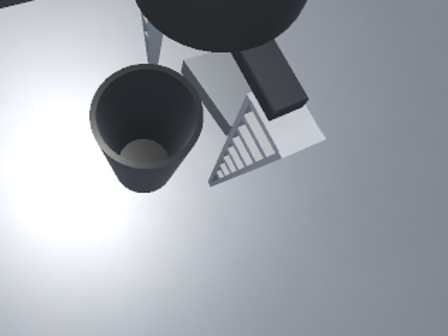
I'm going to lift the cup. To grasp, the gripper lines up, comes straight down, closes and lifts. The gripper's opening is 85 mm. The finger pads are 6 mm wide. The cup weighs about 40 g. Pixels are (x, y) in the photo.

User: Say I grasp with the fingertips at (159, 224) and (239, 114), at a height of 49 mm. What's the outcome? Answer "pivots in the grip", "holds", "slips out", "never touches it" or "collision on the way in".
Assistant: never touches it
